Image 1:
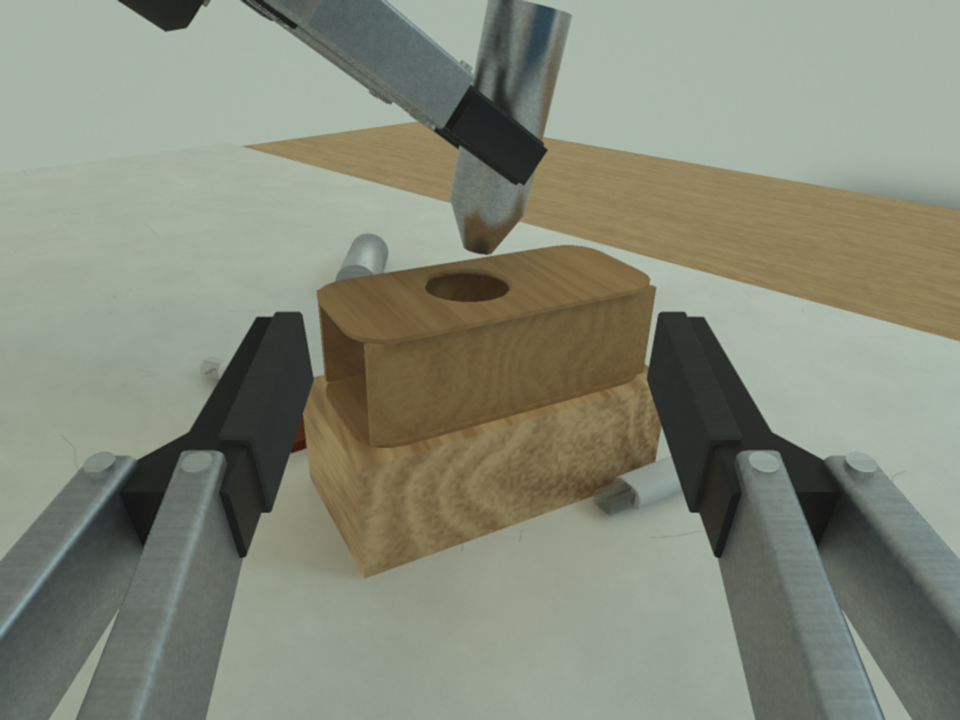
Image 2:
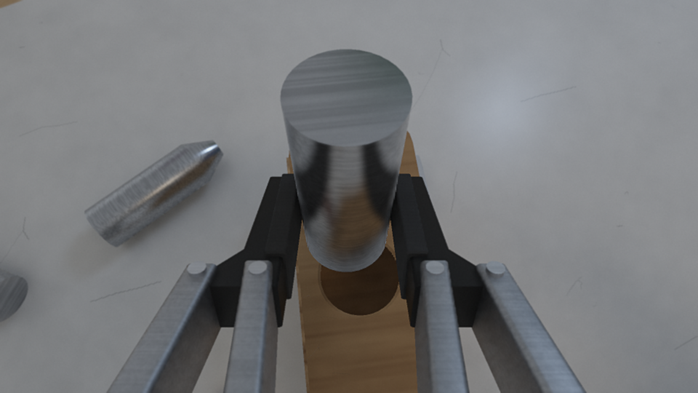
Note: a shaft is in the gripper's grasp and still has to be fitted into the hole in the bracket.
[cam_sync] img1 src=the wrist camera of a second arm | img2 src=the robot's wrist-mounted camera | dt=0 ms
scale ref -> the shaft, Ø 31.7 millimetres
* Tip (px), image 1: (477, 249)
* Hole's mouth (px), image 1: (467, 284)
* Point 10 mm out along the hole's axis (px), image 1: (467, 261)
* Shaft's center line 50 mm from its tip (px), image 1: (504, 128)
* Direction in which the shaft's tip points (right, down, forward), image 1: [-0.21, 0.89, 0.39]
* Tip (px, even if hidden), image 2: (346, 253)
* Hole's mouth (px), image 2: (359, 274)
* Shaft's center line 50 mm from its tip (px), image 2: (346, 191)
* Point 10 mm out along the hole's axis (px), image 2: (360, 270)
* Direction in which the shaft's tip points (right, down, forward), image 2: [0.00, 0.51, 0.86]
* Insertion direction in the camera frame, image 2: [0.01, 0.33, 0.94]
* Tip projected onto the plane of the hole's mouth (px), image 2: (346, 259)
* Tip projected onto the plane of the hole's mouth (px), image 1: (477, 277)
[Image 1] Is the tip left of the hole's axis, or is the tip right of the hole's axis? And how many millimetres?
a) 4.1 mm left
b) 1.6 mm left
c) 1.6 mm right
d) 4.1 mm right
d
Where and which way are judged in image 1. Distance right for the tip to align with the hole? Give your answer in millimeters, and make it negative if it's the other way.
-4.1
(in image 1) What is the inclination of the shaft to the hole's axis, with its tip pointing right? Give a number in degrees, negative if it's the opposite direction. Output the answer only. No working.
-10.6
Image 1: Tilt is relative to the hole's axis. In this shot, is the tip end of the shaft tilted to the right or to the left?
It's tilted to the left.
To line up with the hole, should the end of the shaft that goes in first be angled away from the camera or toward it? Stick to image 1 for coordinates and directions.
away
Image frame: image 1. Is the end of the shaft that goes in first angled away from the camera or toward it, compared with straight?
toward
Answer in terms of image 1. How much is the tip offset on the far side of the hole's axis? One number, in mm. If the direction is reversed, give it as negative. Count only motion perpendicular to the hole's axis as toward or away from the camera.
8.1
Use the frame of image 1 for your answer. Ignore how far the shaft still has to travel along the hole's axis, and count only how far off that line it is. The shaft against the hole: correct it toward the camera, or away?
toward the camera
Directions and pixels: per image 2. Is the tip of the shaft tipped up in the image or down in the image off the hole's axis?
Down
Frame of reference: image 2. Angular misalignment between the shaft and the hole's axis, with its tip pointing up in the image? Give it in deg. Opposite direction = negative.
-11.3
